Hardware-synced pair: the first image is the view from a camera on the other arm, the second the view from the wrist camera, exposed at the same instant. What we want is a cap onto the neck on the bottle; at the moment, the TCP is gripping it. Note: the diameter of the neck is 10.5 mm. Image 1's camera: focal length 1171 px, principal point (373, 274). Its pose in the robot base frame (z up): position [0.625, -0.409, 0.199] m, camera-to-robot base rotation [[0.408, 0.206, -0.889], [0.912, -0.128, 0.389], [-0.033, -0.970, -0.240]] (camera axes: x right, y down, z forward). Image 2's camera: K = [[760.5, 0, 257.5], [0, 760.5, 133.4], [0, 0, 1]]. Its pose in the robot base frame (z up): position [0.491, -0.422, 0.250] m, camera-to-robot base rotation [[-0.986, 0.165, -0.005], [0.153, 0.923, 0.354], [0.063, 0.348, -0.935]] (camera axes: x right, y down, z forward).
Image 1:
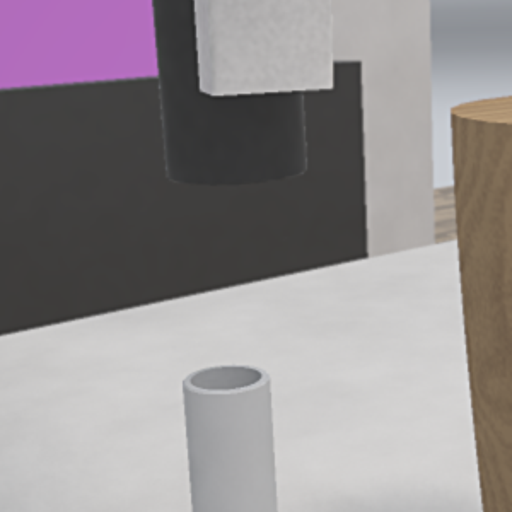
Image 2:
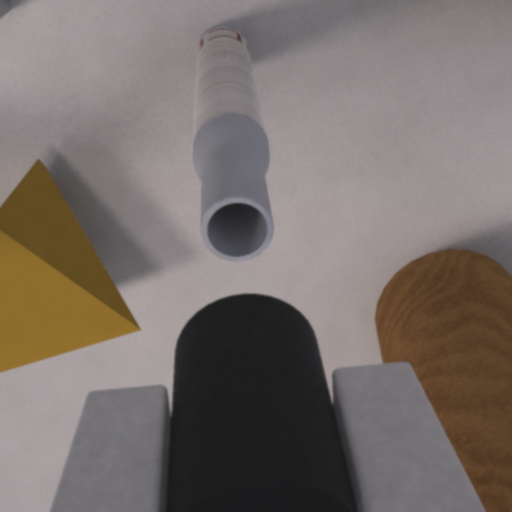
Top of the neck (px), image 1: (226, 378)
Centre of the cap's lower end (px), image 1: (237, 174)
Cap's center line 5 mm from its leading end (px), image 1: (234, 131)
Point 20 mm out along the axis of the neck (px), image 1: (215, 214)
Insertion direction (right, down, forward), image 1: [0.03, 0.97, 0.24]
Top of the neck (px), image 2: (237, 230)
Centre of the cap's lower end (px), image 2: (246, 354)
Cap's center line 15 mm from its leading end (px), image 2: (255, 451)
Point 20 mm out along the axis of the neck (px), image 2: (243, 310)
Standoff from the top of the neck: 24 mm
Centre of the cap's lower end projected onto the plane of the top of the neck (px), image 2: (238, 248)
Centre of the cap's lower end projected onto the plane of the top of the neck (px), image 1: (249, 374)
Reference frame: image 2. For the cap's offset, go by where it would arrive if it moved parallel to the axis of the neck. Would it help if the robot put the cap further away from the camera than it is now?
No
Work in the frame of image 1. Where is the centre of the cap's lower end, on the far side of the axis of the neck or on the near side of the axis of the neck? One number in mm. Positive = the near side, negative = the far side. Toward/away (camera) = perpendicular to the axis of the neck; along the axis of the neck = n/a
0
